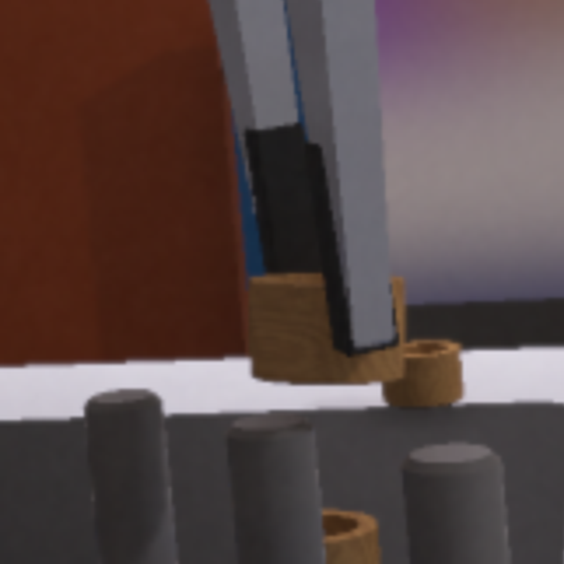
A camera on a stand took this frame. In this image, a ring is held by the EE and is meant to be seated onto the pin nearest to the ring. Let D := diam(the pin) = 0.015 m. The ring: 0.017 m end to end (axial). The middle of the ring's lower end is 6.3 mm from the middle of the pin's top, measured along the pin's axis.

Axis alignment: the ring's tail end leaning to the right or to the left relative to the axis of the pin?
Right

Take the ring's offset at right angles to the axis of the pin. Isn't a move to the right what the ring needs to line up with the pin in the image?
No

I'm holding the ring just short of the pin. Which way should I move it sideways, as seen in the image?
Left.

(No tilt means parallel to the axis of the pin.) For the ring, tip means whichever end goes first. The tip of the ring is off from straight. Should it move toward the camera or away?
away

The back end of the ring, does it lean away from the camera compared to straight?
Yes

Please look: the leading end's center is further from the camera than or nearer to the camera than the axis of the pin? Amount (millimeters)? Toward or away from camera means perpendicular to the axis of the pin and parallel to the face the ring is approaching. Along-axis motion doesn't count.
Can't tell exactly from this view: probably between 7.0 mm nearer and 5.0 mm further. A closer look or another angle would help.

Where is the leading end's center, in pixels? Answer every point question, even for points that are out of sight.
x=327, y=376

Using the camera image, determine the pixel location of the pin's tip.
x=268, y=421

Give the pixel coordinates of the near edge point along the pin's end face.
x=269, y=429

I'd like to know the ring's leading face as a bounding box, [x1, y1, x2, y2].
[250, 366, 404, 386]

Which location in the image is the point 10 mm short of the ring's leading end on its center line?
x=326, y=317

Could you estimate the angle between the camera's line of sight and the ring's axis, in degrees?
83
